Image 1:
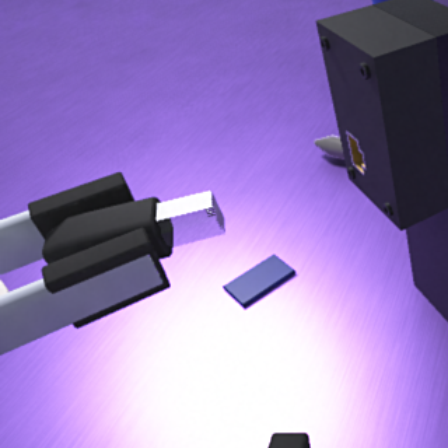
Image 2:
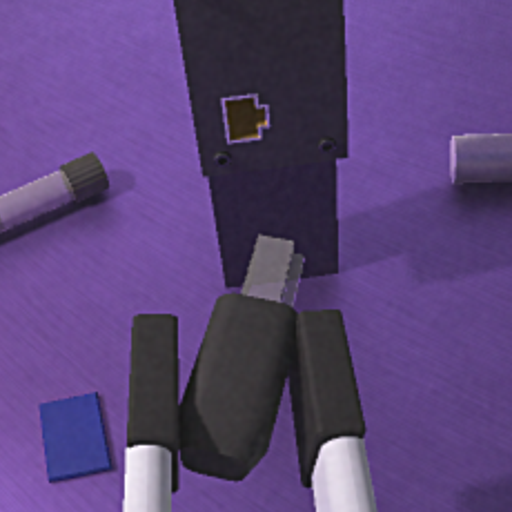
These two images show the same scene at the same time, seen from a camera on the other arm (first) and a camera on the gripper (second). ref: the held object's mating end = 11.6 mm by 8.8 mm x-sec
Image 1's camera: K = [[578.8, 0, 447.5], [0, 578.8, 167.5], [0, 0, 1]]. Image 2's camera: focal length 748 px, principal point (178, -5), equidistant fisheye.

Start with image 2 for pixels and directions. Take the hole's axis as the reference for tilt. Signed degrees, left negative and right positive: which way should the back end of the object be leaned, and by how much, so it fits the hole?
+18°
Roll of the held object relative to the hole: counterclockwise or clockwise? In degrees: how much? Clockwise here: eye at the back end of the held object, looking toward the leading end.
clockwise, 8 deg
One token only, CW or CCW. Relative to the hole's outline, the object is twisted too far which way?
CW
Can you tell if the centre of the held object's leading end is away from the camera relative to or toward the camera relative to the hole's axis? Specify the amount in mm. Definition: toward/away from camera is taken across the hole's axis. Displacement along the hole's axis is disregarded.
toward, 0.4 mm
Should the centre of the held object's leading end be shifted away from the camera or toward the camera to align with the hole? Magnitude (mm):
away, 0.4 mm
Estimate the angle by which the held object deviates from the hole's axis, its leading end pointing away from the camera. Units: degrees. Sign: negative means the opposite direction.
-1
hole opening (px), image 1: (355, 153)
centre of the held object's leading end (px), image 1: (218, 212)
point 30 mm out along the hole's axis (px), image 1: (266, 188)
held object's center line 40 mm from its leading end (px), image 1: (69, 250)
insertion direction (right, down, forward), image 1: [0.82, -0.37, 0.43]
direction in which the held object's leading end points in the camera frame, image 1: [0.95, -0.24, 0.18]
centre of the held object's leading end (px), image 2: (274, 257)
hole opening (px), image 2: (241, 119)
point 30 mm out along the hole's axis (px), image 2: (252, 206)
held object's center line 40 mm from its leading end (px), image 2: (219, 443)
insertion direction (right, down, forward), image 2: [0.00, -0.45, 0.89]
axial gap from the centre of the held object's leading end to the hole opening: 45.3 mm
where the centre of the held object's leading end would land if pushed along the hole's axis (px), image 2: (253, 116)
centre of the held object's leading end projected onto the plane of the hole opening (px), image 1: (359, 155)
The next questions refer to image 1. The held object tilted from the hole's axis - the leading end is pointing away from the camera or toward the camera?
toward
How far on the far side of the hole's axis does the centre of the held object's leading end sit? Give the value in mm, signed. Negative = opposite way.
-2.6
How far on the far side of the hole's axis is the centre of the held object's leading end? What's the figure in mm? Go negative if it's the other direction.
-2.6
